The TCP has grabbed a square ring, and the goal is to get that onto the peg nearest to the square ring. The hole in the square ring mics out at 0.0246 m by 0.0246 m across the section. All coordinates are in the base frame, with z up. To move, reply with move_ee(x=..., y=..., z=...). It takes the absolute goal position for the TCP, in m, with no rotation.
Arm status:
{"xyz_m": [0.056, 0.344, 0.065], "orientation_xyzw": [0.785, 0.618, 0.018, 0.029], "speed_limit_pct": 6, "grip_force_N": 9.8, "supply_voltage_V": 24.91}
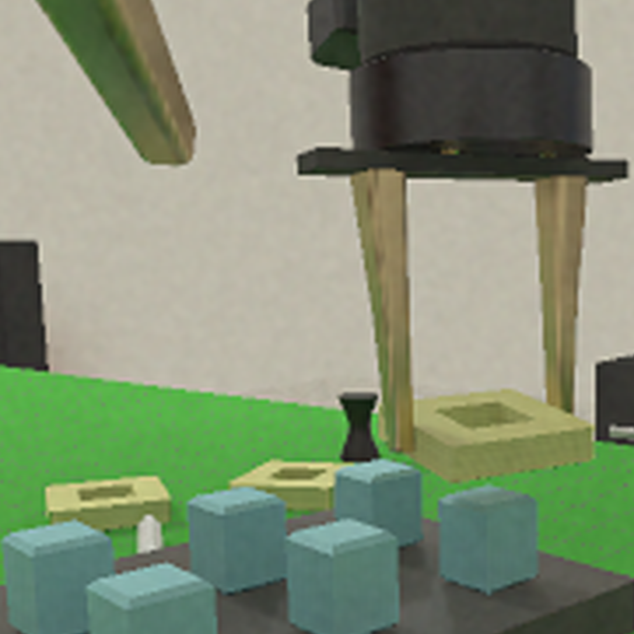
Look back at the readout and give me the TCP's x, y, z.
[0.056, 0.344, 0.065]
